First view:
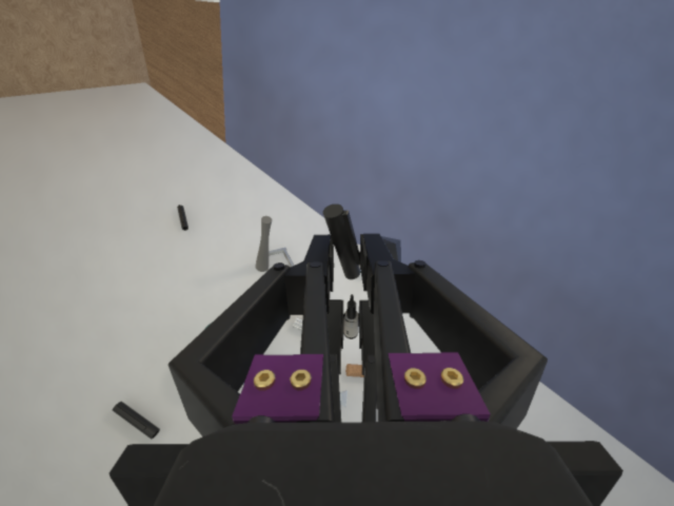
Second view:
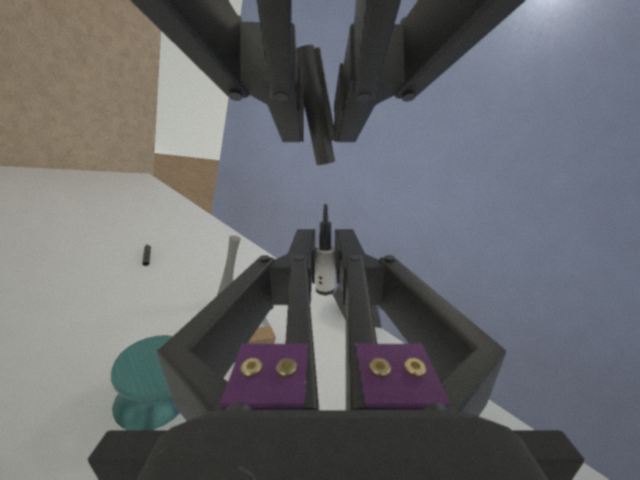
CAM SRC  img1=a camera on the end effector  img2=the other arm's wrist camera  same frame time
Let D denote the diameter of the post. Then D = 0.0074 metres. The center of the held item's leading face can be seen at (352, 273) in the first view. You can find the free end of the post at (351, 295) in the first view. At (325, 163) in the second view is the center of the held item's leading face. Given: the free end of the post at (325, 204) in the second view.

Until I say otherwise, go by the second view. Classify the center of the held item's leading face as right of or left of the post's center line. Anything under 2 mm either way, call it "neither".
neither

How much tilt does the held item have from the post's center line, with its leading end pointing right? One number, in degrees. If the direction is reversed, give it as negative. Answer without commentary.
12

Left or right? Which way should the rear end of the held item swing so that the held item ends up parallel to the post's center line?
Right

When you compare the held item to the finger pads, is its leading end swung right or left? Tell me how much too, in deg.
12 deg right

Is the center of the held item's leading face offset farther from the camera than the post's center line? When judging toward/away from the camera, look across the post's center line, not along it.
Yes

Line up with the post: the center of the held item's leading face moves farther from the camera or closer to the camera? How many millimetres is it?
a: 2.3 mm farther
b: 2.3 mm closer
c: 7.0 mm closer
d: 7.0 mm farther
b

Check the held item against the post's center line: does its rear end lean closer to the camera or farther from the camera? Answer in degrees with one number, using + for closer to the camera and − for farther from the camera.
1
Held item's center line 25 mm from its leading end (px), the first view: (344, 246)
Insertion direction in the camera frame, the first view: [0.02, 0.68, 0.74]
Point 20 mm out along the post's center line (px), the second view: (325, 165)
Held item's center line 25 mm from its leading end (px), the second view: (315, 111)
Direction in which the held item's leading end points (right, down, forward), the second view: [0.20, 0.91, 0.35]
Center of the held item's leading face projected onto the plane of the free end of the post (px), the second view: (325, 203)
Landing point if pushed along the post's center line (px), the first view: (351, 292)

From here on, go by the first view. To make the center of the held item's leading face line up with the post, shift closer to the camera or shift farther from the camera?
Closer

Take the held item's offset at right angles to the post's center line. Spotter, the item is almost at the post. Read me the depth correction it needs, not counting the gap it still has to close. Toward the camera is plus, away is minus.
+2.3 mm
